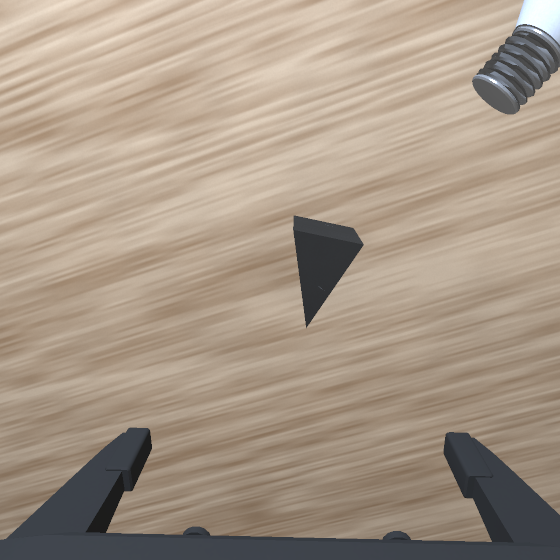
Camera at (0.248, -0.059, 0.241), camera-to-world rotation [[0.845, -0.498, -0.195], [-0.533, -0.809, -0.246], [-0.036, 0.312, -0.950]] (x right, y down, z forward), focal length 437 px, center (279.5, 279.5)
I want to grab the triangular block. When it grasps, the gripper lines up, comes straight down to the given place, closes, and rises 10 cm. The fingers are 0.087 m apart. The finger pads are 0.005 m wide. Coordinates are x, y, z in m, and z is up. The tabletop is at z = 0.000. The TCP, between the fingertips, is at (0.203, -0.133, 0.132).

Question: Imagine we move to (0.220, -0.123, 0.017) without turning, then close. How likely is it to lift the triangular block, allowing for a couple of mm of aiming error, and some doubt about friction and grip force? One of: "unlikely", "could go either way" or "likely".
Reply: likely
